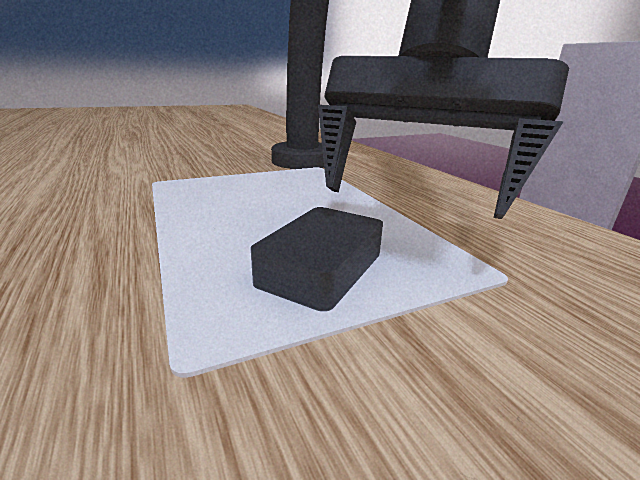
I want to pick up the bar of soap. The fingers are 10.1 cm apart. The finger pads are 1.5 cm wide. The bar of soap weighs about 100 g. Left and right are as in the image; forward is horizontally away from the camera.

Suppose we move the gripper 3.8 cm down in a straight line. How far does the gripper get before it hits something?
About 1.9 cm
